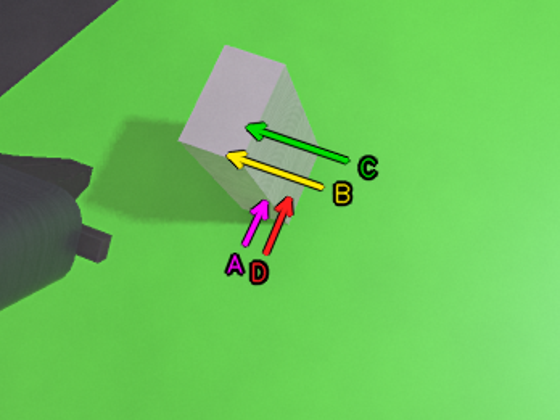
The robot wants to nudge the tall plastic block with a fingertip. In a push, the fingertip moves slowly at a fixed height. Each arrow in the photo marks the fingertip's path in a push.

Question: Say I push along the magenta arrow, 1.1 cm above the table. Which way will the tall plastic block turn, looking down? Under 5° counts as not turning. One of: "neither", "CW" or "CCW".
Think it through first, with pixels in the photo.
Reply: The push goes from [245, 244] to [264, 203].
In the photo, it goes mostly up.
The center of mass is at [260, 145]. Projected to the push's height, it's at [278, 173].
The push's line passes through the center of mass.
Pushing up, through the center of mass, slides it with almost no turn.
Answer: neither
